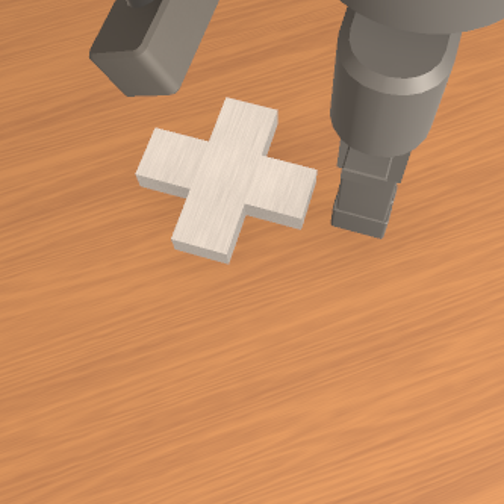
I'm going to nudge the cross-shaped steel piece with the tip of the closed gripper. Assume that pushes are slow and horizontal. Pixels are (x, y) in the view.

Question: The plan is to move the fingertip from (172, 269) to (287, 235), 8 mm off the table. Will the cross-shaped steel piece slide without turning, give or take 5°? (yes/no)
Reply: no
